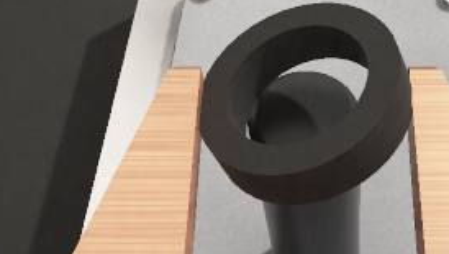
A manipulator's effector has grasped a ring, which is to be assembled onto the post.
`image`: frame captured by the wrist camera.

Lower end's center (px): [313, 114]
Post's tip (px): [303, 114]
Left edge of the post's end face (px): [255, 118]
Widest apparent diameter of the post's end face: 96 px
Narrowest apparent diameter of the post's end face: 84 px
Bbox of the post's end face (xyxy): [255, 73, 351, 158]
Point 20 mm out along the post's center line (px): [296, 37]
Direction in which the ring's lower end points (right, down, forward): [0.33, 0.69, 0.64]
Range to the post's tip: 13.0 cm
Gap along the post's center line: 8.7 mm
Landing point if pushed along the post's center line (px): [315, 144]
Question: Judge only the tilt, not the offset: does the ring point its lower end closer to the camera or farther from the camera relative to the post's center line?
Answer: Closer
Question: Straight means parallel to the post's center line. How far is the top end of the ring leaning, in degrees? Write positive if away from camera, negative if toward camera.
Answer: +10°
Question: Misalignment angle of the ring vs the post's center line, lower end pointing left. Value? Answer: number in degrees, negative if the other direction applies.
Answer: -16
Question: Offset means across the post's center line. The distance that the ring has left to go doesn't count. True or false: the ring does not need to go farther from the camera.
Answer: False
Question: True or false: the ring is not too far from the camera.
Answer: True
